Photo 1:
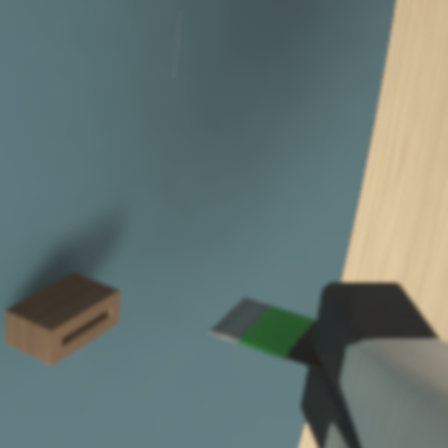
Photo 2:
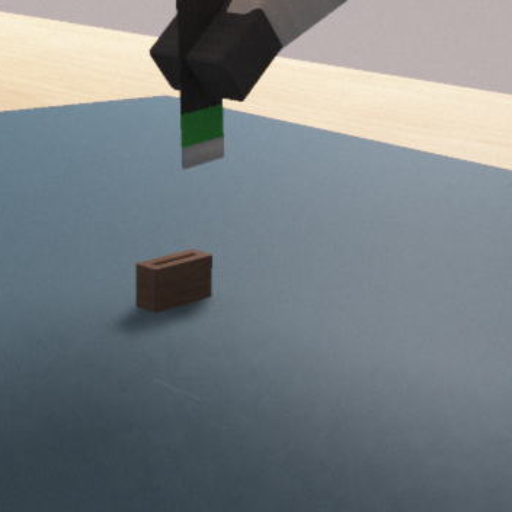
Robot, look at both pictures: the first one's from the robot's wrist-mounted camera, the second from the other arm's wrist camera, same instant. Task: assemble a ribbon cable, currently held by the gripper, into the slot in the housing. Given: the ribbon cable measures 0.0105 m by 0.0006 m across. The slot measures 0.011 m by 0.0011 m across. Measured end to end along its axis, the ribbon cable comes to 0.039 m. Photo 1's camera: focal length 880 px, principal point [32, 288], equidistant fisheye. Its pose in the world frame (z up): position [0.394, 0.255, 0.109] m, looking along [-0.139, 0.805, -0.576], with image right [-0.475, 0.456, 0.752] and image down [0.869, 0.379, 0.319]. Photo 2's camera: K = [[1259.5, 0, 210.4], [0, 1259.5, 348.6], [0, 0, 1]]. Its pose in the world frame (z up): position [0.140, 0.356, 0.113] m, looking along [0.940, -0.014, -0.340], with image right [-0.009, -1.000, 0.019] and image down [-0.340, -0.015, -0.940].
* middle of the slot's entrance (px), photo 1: [87, 327]
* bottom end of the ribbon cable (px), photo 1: [227, 314]
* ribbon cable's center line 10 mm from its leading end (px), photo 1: [300, 338]
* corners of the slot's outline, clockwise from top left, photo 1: [63, 339], [111, 309], [110, 315], [62, 346]
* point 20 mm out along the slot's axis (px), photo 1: [208, 379]
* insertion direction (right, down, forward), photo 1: [-0.75, -0.32, 0.58]
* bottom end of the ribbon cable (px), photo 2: [203, 163]
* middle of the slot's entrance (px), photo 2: [174, 259]
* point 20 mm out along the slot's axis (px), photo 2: [175, 157]
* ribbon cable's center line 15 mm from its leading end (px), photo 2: [200, 81]
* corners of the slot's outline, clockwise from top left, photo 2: [152, 263], [192, 253], [196, 254], [156, 264]
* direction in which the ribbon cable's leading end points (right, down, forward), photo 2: [0.03, 0.91, 0.40]
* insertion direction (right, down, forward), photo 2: [-0.02, 0.94, 0.34]
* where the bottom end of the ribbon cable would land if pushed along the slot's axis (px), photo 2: [201, 270]
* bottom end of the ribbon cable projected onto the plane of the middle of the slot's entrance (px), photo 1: [98, 264]
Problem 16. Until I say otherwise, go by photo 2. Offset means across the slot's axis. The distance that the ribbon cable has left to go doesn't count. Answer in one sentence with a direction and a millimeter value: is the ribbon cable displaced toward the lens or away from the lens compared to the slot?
It is displaced 8 mm toward the lens.
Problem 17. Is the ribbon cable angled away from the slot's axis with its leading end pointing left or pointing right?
right
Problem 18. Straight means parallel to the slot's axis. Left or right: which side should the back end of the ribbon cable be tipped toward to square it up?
Right
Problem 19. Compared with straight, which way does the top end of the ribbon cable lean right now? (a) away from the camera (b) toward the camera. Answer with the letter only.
b
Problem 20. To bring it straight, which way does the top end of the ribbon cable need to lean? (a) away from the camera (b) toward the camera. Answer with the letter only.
a
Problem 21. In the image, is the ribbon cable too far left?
No
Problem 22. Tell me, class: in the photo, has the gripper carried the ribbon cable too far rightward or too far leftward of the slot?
It has carried it too far rightward.
